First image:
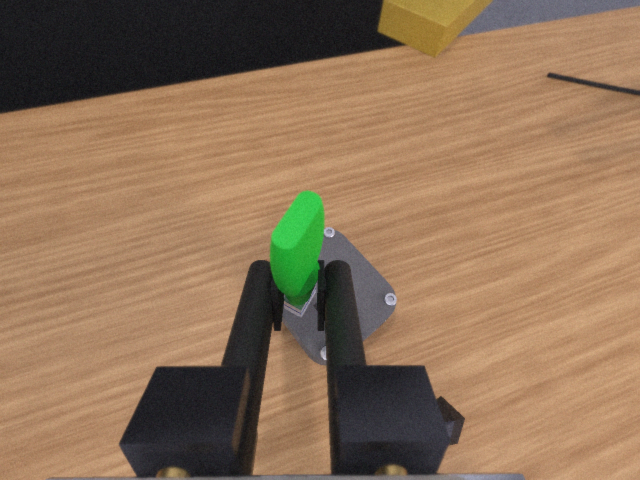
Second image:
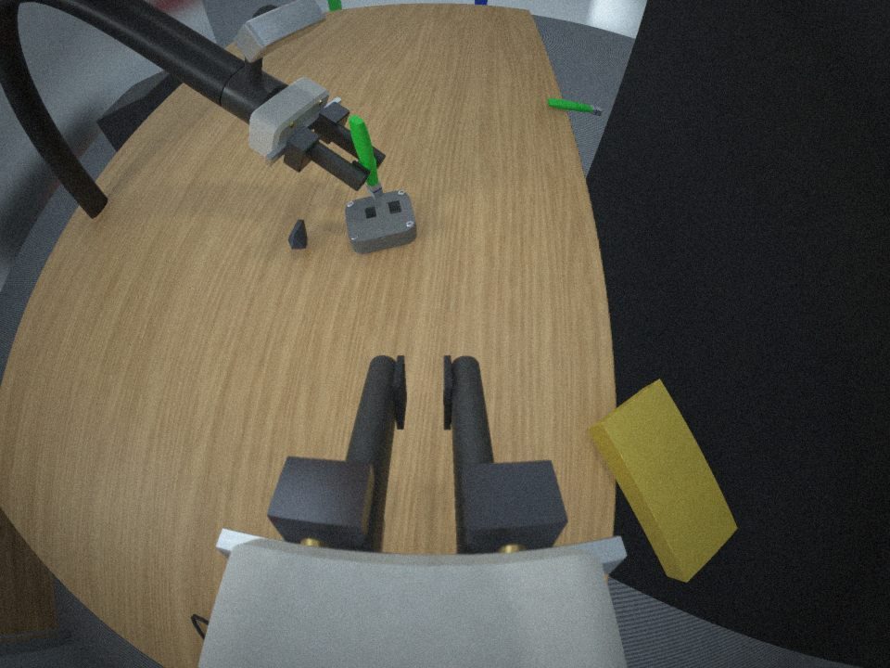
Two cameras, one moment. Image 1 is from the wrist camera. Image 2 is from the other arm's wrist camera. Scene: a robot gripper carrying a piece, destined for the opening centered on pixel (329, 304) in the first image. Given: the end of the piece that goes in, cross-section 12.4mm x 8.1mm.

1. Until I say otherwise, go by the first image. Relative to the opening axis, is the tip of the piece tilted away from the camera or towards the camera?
Away
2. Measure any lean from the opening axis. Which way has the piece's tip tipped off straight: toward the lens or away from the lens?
Away from the lens, by 2.9°.
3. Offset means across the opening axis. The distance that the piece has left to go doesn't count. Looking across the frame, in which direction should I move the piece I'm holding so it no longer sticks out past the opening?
To the right.
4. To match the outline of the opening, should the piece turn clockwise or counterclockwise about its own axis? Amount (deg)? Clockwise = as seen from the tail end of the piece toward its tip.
22.9° clockwise
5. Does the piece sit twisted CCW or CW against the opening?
It sits twisted 22.9° CCW.
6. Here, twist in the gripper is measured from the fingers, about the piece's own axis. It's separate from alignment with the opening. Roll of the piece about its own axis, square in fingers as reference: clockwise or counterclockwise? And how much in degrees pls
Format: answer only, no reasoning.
28.7° clockwise
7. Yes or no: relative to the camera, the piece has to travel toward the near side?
No
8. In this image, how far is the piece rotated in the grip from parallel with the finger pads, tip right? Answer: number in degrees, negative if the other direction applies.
-1.5
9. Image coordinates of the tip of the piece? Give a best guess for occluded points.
[300, 300]
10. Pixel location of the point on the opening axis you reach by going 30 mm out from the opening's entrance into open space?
[335, 280]
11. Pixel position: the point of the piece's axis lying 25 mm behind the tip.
[299, 283]
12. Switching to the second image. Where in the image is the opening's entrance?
[370, 212]
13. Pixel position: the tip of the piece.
[375, 194]
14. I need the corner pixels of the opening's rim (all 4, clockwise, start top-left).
[364, 208], [374, 206], [376, 216], [366, 218]
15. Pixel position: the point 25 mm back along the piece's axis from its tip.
[369, 171]
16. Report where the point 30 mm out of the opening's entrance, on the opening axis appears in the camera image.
[364, 186]
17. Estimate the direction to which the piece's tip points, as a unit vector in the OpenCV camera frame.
[0.05, 0.42, 0.91]
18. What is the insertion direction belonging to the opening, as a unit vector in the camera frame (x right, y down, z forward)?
[0.00, 0.40, 0.92]
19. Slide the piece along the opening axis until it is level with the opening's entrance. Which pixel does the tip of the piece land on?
[377, 201]
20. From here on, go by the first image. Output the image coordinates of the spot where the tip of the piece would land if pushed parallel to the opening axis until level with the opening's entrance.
[300, 306]
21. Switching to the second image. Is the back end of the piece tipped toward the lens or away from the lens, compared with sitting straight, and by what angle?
Away from the lens, 1.8°
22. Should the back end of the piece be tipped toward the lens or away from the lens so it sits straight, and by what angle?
Toward the lens, 1.8°
